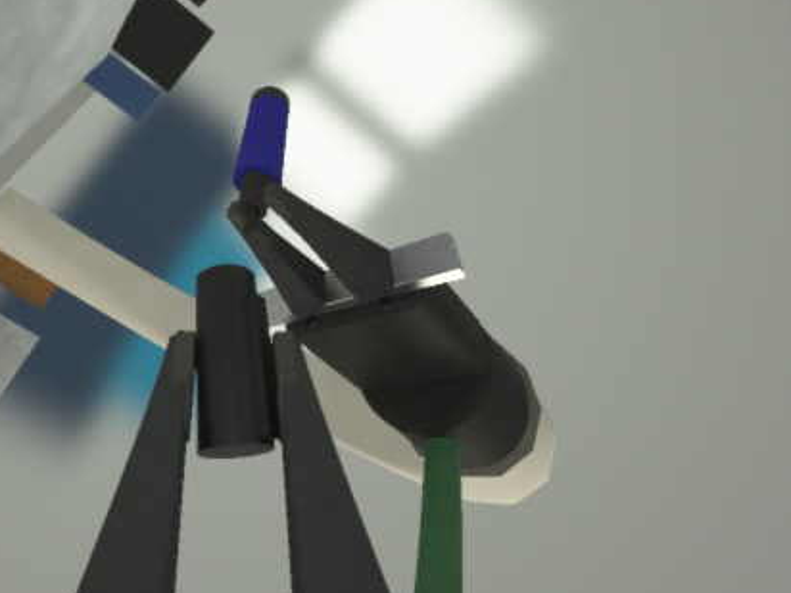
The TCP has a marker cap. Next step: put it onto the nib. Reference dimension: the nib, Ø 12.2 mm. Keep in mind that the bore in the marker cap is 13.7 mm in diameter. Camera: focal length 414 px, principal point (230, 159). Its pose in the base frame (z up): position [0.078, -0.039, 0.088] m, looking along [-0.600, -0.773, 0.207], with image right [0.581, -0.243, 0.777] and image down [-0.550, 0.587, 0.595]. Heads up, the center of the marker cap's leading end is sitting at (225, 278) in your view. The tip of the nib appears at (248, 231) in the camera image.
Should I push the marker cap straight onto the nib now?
No. Swing the marker cap's tail end 14 degrees left and 5 degrees toward the camera, pivoting on its leading end. Move the marker cap 4.5 mm right and 7.0 mm away from the camera. Then slide it straight on.
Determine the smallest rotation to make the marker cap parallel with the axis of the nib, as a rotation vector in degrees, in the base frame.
[-14, 0, 3]
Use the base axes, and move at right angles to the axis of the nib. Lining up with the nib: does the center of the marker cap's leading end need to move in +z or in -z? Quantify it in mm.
+z, 7.3 mm
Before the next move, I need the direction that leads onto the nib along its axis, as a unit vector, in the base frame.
[0.00, -0.99, -0.10]
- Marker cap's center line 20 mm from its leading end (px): (229, 351)
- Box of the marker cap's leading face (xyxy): [195, 263, 255, 292]
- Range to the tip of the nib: 14.4 cm
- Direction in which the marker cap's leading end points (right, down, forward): [-0.07, -0.72, 0.69]
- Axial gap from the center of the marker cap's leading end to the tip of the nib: 24.4 mm
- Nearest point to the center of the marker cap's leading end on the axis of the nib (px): (238, 294)
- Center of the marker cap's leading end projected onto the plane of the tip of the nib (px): (238, 215)
